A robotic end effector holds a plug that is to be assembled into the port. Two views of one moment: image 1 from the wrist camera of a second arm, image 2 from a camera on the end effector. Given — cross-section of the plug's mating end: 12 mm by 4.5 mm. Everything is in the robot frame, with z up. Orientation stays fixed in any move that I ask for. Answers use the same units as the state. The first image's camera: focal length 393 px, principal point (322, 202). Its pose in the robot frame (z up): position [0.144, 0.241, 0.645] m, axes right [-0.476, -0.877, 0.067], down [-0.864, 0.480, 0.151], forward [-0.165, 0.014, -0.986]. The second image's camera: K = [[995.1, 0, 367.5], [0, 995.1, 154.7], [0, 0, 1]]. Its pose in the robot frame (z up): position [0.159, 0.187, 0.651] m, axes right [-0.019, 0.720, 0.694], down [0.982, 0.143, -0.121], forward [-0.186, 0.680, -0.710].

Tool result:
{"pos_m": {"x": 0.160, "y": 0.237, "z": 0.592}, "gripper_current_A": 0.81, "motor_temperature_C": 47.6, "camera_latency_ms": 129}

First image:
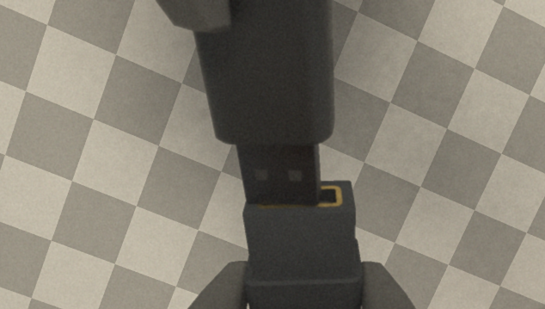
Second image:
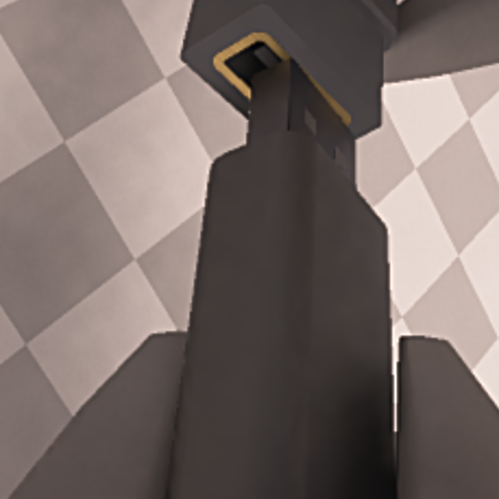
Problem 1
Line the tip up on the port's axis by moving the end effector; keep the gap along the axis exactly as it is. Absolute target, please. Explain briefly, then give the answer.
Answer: Now at {"x": 0.160, "y": 0.237, "z": 0.592}
Move by {"x": -0.001, "y": -0.002, "z": 0.000}
x: 0.160 - 0.001 = 0.159
y: 0.237 - 0.002 = 0.235
z: 0.592 + 0.000 = 0.592
So: {"x": 0.159, "y": 0.235, "z": 0.592}
